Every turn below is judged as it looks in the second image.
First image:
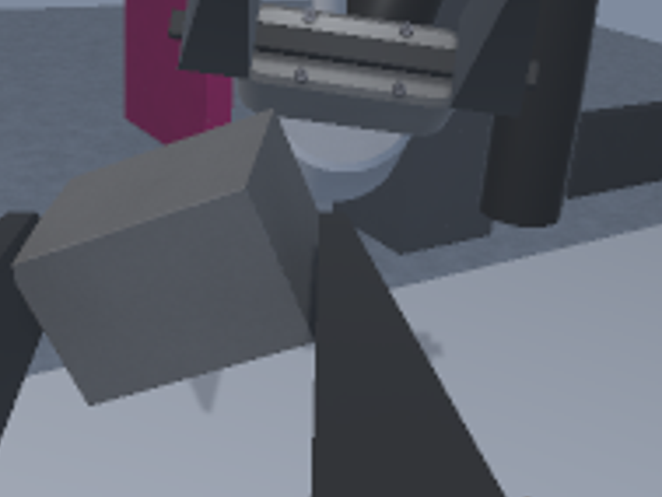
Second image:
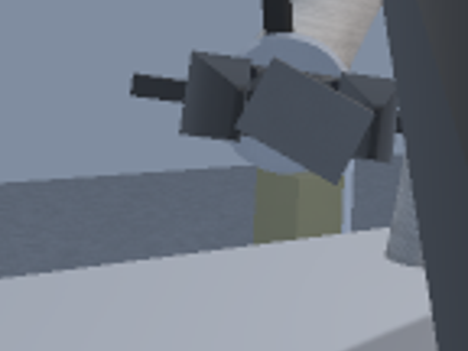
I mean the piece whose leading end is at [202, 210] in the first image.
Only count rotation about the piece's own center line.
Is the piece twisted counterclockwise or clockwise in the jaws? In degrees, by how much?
21.1° clockwise
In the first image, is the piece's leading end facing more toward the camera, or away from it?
Away
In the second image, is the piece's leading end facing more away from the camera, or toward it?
Toward
